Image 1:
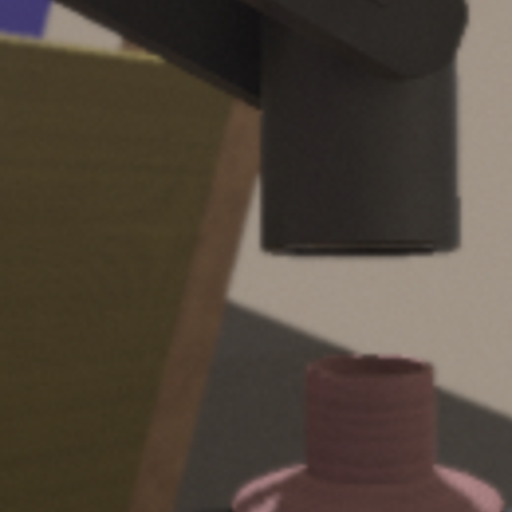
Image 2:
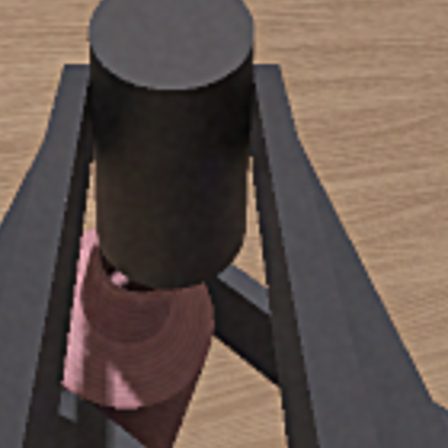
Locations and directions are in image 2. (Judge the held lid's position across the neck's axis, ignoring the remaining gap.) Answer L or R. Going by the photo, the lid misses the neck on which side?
R
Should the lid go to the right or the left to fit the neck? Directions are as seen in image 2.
It should go to the left.
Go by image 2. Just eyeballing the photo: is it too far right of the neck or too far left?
It's too far right.
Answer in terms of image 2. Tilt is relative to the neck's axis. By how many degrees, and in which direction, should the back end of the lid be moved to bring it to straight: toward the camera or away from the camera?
2°, toward the camera
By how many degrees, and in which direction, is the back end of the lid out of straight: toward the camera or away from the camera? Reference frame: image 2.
2°, away from the camera
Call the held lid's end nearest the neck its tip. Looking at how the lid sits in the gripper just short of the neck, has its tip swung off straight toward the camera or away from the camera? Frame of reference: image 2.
Its tip has swung 2° toward the camera.
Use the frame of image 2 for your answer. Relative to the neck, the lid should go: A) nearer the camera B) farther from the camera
B
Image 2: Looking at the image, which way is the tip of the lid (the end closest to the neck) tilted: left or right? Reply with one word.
right
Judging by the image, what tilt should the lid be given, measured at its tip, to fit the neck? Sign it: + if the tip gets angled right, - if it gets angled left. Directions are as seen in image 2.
-12°
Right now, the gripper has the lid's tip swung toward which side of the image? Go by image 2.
Right
